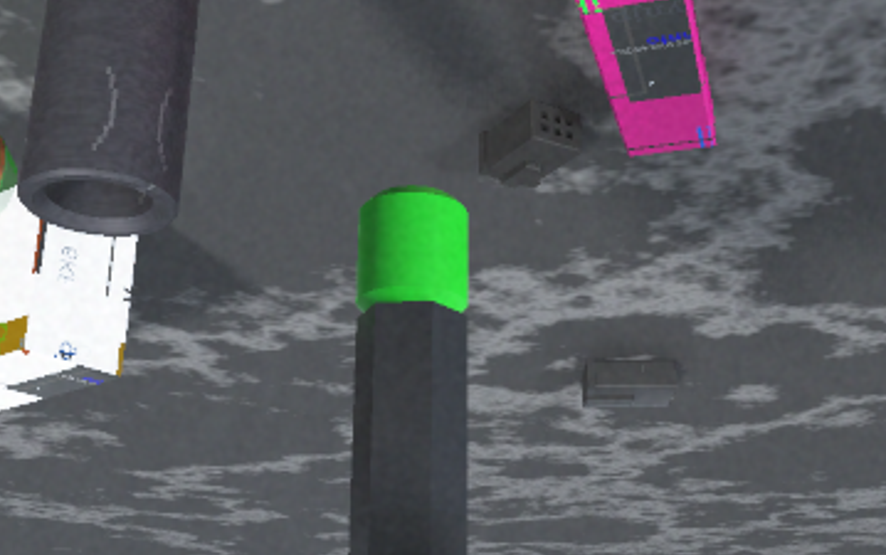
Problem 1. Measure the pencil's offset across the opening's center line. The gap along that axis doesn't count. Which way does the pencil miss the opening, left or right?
right
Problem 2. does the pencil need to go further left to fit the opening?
yes
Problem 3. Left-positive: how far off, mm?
-25.4 mm
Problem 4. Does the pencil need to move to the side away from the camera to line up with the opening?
Yes
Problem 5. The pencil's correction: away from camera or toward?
Away from the camera.
